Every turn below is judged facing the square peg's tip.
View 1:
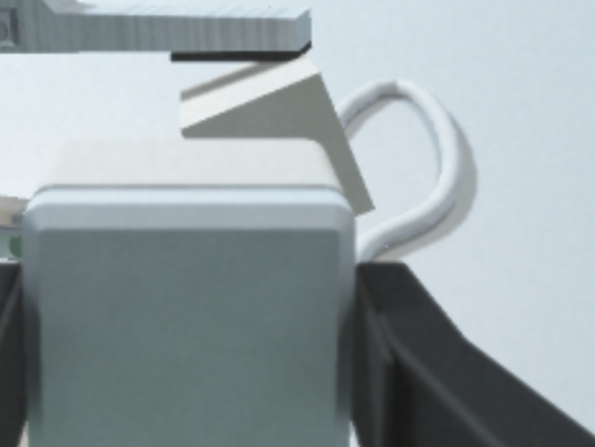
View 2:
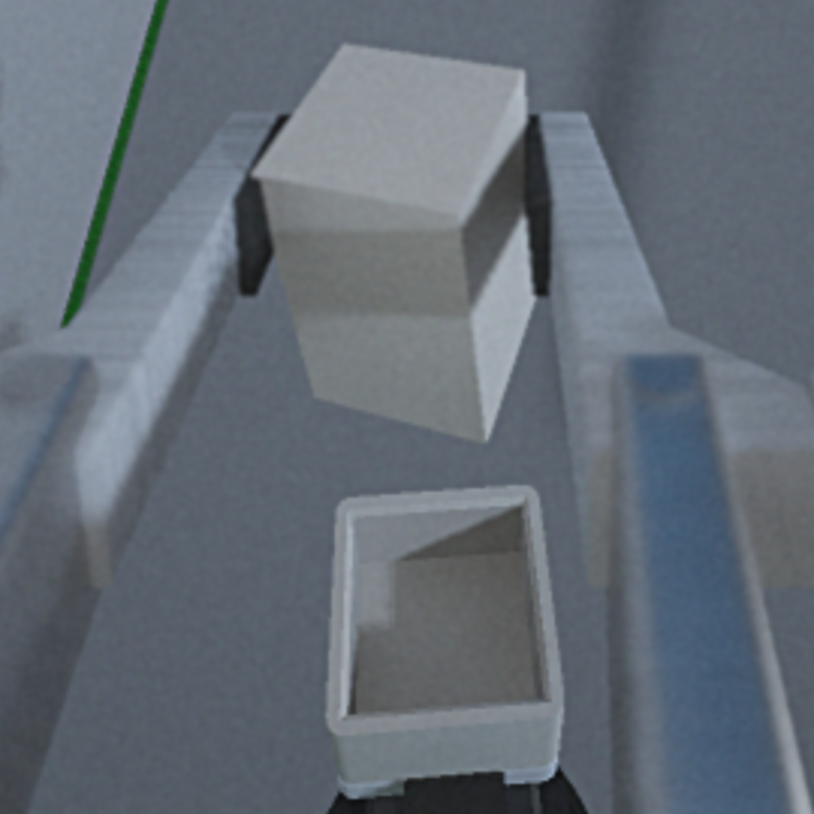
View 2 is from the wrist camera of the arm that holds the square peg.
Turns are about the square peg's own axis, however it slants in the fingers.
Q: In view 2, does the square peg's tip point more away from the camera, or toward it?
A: away

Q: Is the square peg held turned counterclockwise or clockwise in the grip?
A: counterclockwise
